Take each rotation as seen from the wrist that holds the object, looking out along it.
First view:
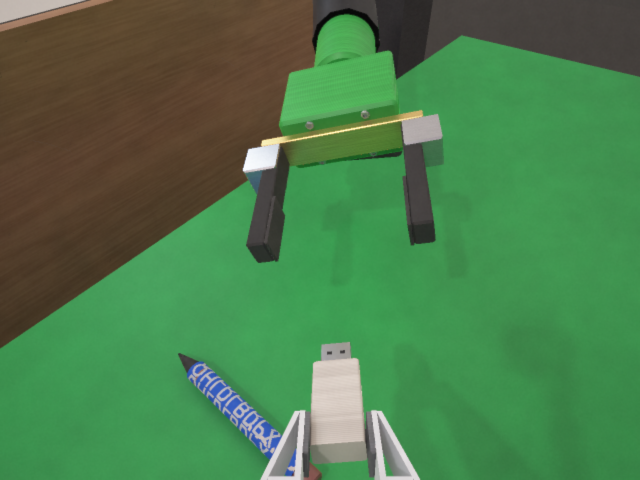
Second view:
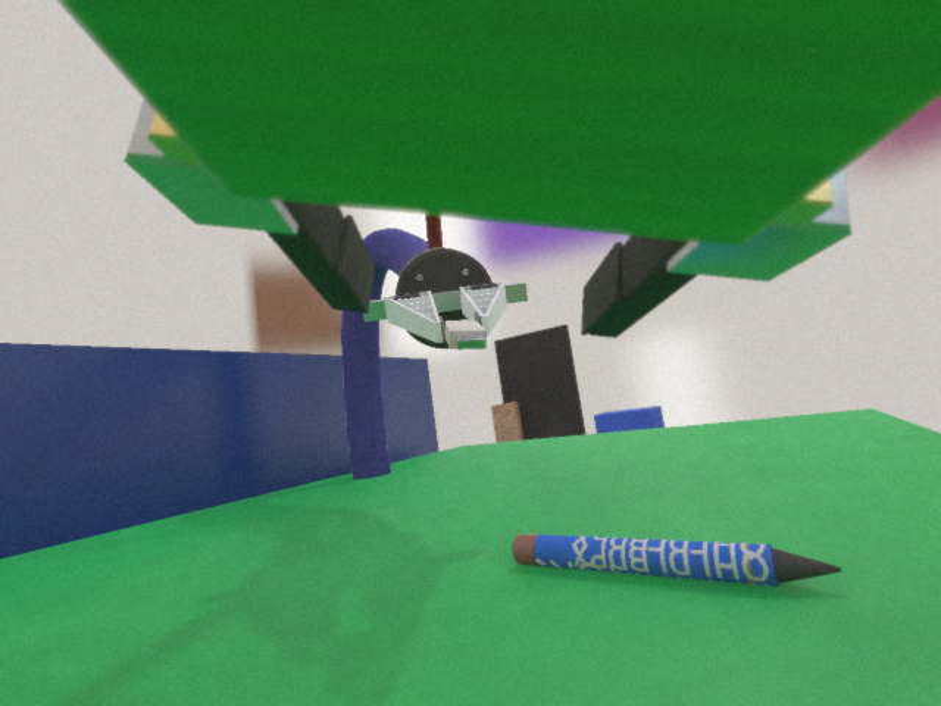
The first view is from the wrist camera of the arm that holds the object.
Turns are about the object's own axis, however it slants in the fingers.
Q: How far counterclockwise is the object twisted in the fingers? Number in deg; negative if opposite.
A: 7
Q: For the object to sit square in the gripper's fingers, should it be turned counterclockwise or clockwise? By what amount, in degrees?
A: 7° clockwise
